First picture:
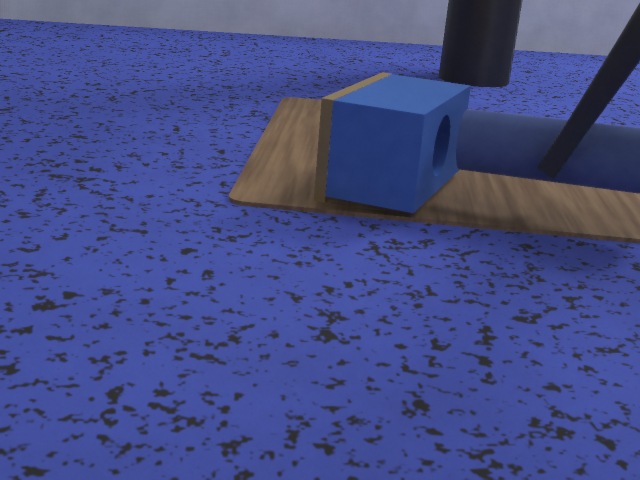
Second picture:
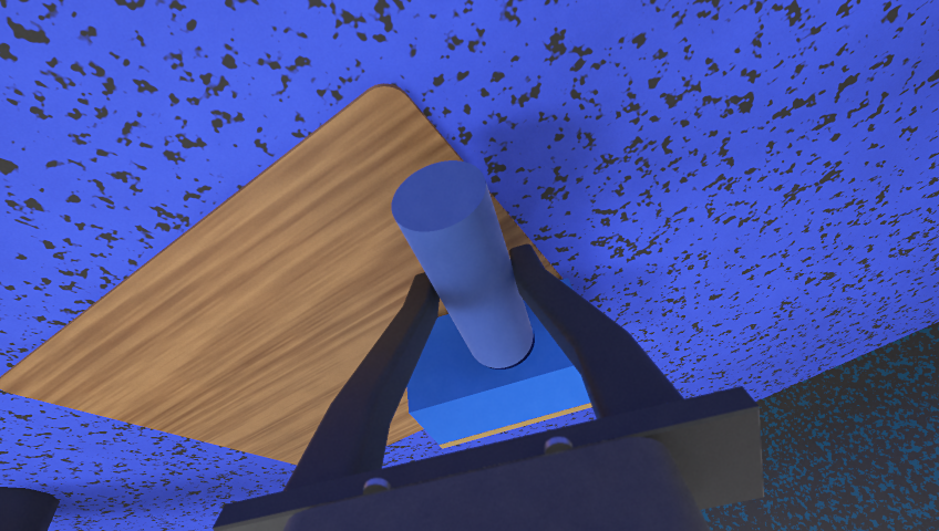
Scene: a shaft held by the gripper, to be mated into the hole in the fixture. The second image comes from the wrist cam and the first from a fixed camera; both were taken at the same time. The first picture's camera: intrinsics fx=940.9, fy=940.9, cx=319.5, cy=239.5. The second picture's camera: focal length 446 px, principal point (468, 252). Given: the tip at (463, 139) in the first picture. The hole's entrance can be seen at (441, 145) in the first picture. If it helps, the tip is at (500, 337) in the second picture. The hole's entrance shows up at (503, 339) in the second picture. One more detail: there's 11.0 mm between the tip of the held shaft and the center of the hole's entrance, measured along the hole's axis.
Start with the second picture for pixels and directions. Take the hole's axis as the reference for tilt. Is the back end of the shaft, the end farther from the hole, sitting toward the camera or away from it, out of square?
Toward the camera
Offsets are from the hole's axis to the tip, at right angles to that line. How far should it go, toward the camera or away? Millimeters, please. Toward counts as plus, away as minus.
-5.0 mm
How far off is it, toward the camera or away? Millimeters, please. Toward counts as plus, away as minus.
+5.0 mm
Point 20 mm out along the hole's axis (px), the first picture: (479, 151)
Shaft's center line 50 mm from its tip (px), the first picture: (563, 151)
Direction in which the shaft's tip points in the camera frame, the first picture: [-0.93, -0.16, 0.34]
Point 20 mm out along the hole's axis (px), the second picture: (494, 318)
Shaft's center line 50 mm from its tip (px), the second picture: (474, 277)
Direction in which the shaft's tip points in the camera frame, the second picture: [0.26, 0.61, 0.75]
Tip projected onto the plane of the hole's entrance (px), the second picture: (505, 348)
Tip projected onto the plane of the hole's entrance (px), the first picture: (442, 135)
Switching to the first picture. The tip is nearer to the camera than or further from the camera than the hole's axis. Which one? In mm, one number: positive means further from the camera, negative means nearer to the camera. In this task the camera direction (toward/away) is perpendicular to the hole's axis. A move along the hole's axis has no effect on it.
-1.1
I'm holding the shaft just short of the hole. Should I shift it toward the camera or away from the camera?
I should shift it away from the camera.
